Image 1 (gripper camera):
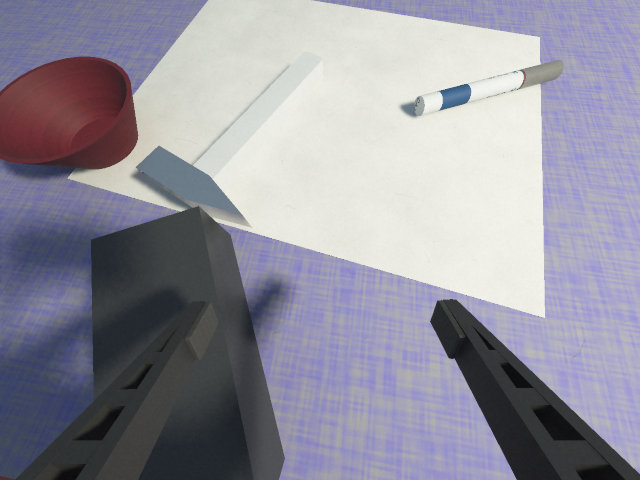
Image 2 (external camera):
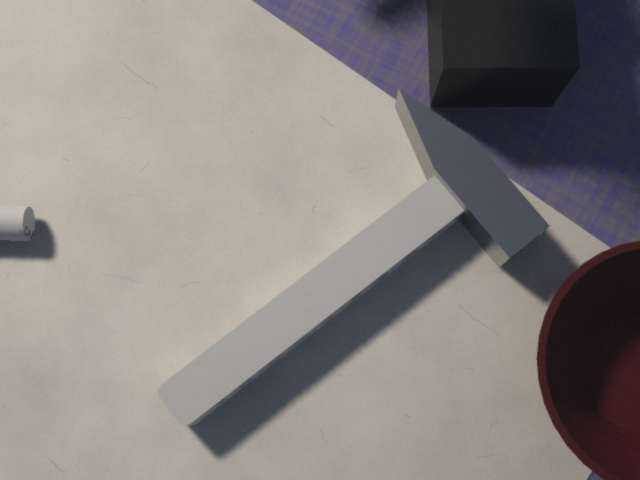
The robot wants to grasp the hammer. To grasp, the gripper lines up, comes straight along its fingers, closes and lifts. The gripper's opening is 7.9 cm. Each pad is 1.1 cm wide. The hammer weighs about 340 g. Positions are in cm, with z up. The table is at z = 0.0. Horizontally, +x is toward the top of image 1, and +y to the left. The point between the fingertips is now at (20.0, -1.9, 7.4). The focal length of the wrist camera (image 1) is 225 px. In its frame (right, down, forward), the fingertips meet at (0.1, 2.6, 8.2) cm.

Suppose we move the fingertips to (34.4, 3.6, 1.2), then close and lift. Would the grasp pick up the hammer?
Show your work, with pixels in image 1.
Open fingertips: (210, 135) and (304, 133)
Their height above the table: 1.2 cm
Way in: clear.
The fingers overlap it by 1.5 cm from their tips.
Width at the pads: 4.3 cm
Once gripped, the pads press on it head-on.
Weight: about 340 g
Center of mass: (200, 178)
The pads can hold that.
Answer: Yes
